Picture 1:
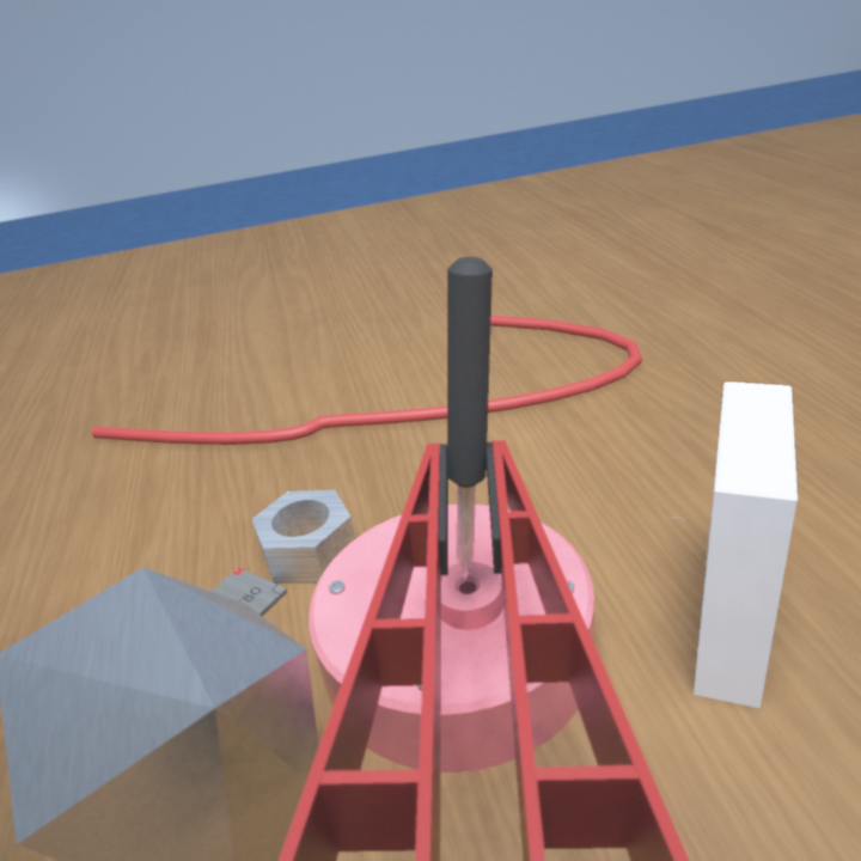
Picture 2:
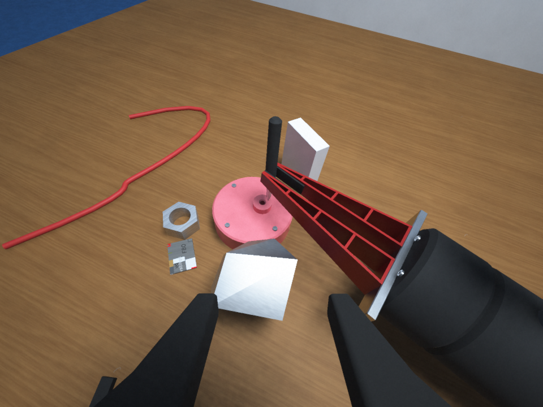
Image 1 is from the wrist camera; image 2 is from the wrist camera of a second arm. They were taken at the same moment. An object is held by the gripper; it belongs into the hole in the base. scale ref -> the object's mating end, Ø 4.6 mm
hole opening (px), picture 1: x=467, y=585
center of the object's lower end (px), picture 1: x=464, y=578
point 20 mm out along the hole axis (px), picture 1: x=460, y=529
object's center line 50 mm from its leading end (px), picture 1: x=467, y=406
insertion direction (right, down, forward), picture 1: [0.12, 0.84, 0.53]
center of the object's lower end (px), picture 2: x=268, y=200
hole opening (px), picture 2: x=262, y=202
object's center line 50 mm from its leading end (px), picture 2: x=272, y=157
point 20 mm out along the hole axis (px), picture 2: x=263, y=189
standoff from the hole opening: 9 mm
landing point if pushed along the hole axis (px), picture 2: x=267, y=205
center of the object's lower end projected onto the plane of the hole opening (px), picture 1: x=467, y=602
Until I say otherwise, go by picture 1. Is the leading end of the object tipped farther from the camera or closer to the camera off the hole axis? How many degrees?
closer, 5°
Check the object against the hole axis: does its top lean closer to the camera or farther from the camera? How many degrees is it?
farther, 5°
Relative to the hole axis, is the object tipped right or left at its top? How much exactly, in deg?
right, 7°
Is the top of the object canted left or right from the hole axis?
right
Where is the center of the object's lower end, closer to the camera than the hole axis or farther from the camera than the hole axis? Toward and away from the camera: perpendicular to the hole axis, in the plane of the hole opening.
closer
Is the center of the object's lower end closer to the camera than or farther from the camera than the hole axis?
closer
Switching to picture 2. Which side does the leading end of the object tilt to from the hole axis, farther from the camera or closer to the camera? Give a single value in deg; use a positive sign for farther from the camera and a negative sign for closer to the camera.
-8
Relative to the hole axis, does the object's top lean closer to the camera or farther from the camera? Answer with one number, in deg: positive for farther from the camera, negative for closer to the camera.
8
